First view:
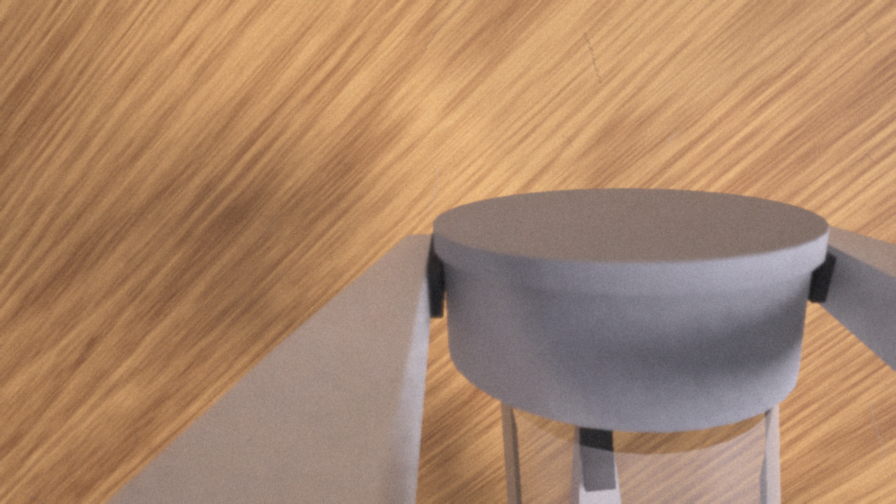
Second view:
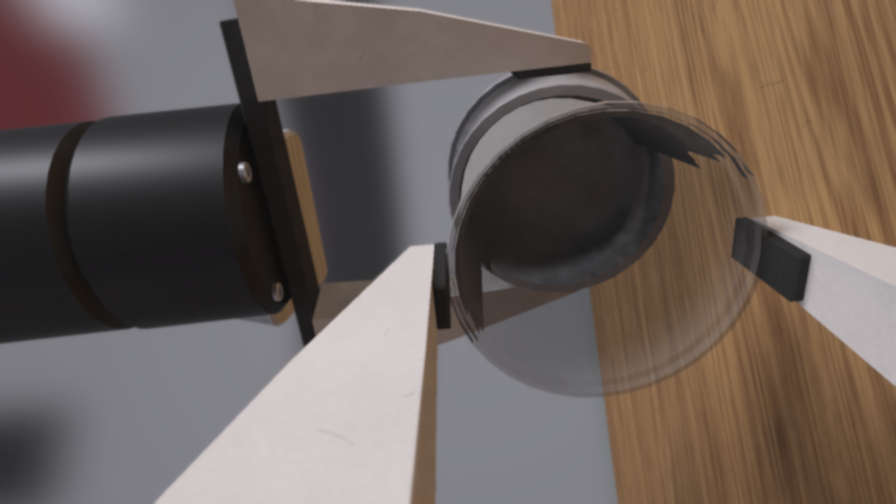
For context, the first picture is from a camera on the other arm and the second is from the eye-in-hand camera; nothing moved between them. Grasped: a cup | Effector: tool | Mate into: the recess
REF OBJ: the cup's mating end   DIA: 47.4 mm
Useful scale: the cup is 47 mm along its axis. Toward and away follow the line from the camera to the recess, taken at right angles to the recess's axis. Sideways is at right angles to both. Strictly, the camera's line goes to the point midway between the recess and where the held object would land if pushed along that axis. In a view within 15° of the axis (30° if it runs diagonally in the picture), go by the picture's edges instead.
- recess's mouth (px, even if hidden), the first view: (608, 341)
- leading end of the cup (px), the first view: (627, 364)
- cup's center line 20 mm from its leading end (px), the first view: (631, 453)
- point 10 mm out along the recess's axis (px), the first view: (606, 389)
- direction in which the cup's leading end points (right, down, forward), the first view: [-0.15, -0.93, -0.32]
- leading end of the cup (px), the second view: (553, 193)
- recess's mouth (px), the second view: (559, 198)
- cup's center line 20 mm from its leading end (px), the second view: (570, 217)
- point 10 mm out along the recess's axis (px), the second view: (564, 213)
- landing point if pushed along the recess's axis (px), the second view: (552, 187)
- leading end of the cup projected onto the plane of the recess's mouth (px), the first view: (627, 344)
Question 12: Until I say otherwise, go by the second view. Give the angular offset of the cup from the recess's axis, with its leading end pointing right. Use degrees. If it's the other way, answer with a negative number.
-6
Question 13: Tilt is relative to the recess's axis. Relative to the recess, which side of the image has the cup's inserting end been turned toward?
Left
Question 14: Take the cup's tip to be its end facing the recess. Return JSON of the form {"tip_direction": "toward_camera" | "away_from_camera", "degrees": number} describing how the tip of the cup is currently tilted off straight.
{"tip_direction": "away_from_camera", "degrees": 4}
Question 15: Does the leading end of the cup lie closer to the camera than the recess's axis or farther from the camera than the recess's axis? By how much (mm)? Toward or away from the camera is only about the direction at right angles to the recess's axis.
3.5 mm closer
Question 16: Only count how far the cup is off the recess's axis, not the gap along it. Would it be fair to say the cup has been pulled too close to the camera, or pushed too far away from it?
pulled
